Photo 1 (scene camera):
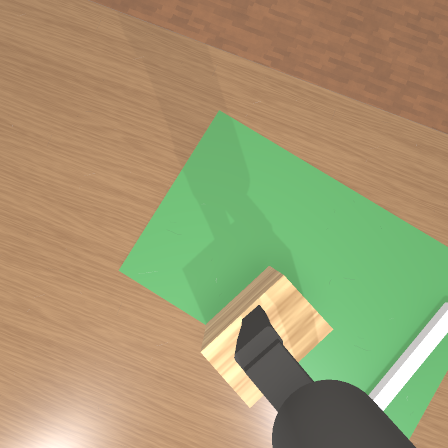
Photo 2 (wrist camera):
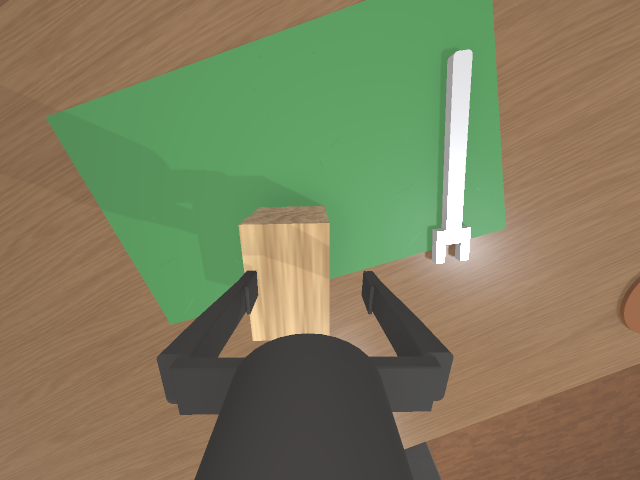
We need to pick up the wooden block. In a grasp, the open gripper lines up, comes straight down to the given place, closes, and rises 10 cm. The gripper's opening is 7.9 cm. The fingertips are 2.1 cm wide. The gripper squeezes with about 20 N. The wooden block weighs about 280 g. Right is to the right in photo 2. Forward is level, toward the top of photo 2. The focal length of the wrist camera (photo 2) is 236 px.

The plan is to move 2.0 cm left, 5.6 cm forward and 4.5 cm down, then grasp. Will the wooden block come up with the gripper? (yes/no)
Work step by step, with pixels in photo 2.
Open fingertips: [240, 200] and [332, 201]
Their height above the table: 3.0 cm
Way in: clear.
The fingers overlap it by 4.1 cm from their tips.
They meet a corner or a slope.
That's too steep for friction to hold.
Answer: no

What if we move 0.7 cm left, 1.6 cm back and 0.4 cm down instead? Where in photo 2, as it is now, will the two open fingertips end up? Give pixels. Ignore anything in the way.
[251, 298] and [351, 298]

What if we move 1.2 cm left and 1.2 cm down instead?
[246, 276] and [344, 276]
